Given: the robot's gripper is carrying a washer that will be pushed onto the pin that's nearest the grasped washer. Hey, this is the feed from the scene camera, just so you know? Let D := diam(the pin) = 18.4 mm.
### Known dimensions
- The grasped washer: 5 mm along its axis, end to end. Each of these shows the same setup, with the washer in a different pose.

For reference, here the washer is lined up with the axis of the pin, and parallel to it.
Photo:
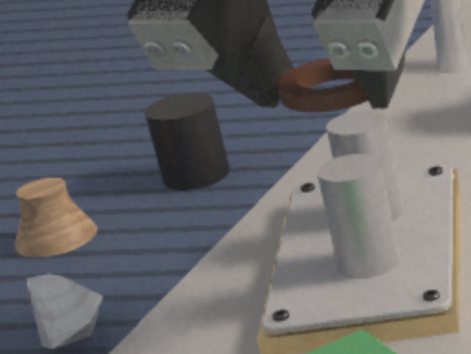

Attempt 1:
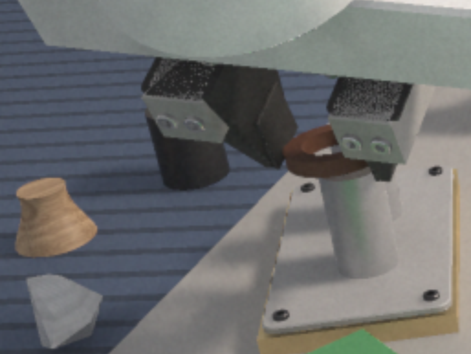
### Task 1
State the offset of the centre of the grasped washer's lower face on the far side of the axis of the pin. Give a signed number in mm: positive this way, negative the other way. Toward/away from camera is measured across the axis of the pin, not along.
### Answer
-1.3
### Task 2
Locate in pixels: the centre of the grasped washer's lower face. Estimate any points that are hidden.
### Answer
(338, 157)
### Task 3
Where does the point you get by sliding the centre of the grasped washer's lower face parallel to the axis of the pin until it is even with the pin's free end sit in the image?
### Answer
(340, 170)
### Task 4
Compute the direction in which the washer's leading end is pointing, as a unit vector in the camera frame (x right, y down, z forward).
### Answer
[0.13, 0.88, 0.45]

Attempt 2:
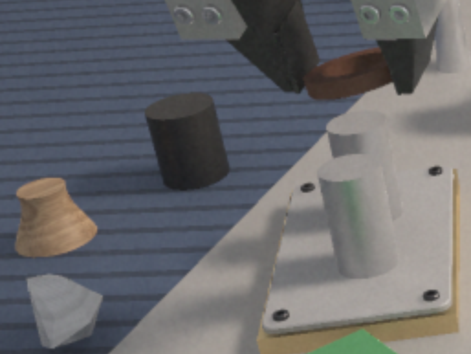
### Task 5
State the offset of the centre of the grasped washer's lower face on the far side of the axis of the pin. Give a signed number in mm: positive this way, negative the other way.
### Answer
-4.3
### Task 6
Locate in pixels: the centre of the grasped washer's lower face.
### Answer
(360, 81)
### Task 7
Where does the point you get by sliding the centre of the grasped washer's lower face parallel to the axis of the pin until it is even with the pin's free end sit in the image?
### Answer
(377, 168)
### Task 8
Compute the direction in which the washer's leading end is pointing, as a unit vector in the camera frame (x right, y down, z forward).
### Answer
[0.23, 0.89, 0.39]

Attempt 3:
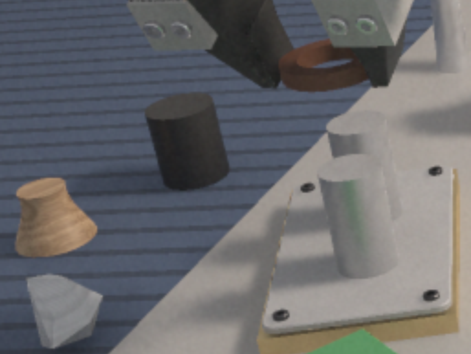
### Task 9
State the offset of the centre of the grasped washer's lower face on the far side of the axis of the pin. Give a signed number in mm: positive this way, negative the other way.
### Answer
1.8
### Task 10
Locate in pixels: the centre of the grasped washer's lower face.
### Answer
(334, 72)
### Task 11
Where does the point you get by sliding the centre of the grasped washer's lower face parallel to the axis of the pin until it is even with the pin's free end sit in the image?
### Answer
(352, 164)
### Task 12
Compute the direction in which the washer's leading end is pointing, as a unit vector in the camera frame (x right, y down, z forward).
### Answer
[0.12, 0.87, 0.48]

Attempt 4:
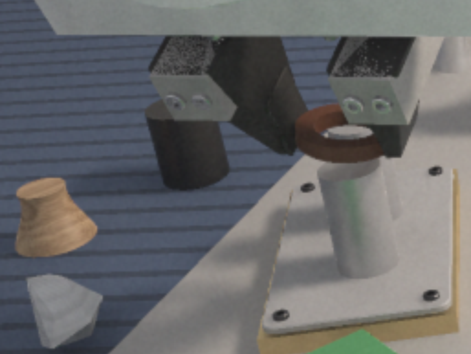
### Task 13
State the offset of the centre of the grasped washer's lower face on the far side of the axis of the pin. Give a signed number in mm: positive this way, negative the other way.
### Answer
1.7
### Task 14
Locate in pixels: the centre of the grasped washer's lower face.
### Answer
(347, 140)
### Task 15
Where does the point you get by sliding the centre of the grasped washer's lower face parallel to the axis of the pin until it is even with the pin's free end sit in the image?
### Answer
(352, 164)
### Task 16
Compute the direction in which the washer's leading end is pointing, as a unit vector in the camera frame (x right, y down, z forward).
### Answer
[-0.04, 0.85, 0.52]

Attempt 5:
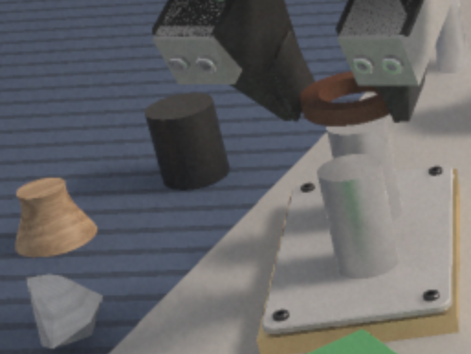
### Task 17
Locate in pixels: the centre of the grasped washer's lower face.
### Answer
(355, 105)
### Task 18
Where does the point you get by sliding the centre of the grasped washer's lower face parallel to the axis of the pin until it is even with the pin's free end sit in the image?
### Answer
(366, 164)
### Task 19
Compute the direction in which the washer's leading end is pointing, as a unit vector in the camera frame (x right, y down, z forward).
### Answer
[0.10, 0.87, 0.48]
